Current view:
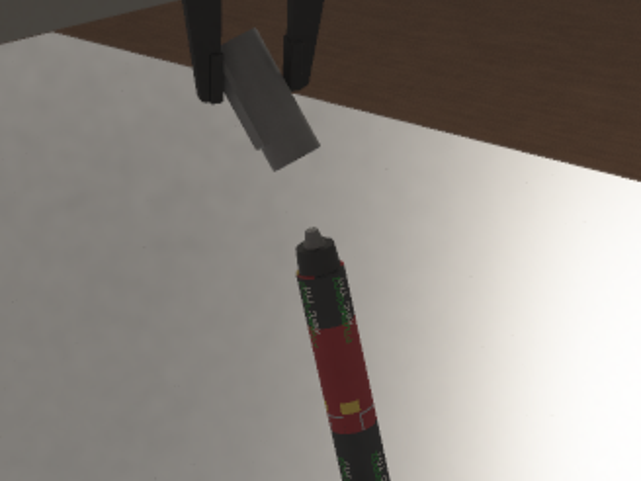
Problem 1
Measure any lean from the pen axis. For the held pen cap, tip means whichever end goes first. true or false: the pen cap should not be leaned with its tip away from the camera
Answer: false
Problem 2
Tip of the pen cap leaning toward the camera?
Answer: Yes
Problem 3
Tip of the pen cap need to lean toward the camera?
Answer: No
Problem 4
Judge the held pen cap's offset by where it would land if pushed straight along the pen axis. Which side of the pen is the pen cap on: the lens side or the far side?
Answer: the far side
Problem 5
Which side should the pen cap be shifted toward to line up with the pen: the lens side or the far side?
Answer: the lens side
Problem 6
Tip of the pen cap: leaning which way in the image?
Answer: Right
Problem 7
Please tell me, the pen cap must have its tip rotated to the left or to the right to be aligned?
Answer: To the left.
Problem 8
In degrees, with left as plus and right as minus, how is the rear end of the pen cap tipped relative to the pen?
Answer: +16.7°
